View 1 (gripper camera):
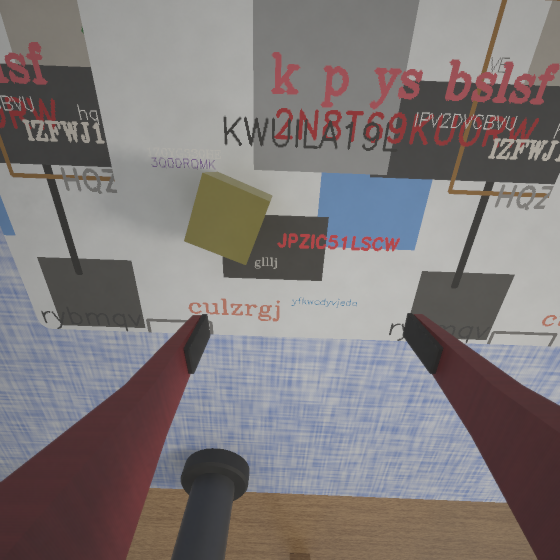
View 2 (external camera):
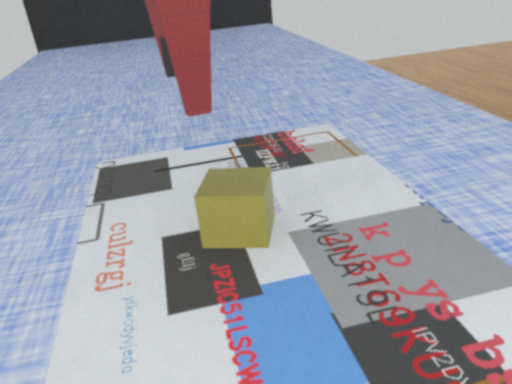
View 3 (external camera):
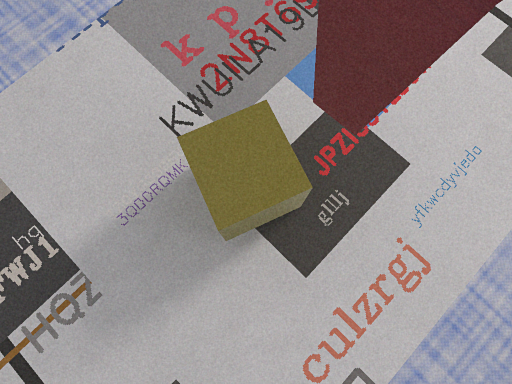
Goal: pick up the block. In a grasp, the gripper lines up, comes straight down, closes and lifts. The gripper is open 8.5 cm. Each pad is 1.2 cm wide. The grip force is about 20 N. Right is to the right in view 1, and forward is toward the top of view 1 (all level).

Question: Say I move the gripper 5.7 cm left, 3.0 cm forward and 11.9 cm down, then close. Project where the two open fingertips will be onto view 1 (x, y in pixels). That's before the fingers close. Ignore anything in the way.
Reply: (173, 212) and (277, 211)

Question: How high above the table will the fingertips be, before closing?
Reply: 0.5 cm

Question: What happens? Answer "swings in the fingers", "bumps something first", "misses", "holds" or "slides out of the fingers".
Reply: holds
